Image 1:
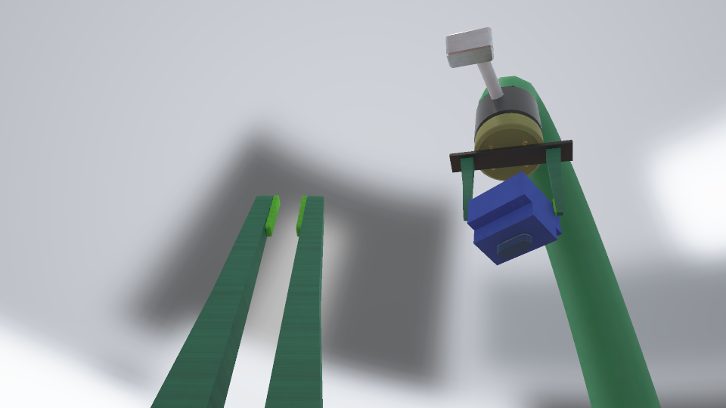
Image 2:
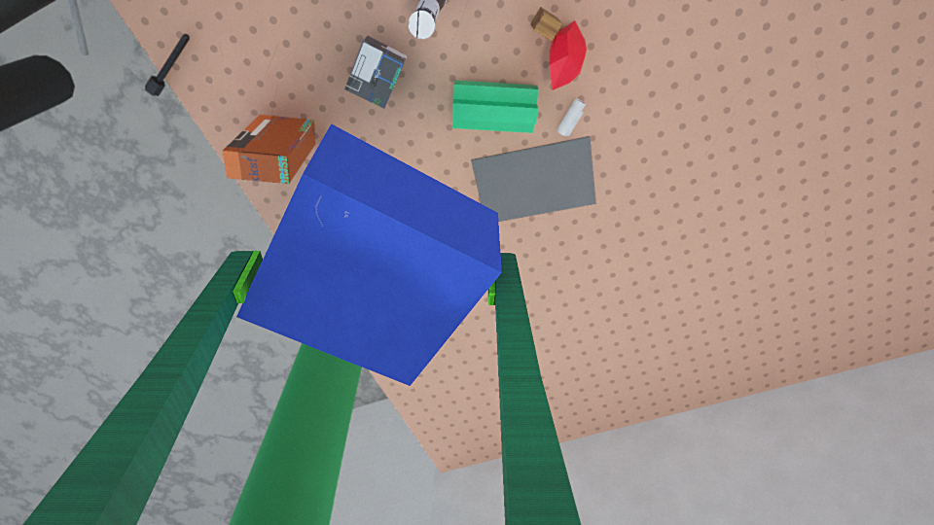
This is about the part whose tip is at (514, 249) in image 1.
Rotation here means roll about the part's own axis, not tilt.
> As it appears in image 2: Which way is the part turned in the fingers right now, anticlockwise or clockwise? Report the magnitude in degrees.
31 degrees clockwise

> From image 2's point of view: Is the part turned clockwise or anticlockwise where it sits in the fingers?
Clockwise

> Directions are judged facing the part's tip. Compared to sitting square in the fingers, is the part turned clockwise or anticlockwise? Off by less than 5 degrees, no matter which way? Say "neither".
Anticlockwise

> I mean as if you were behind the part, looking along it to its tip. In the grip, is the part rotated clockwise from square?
Yes
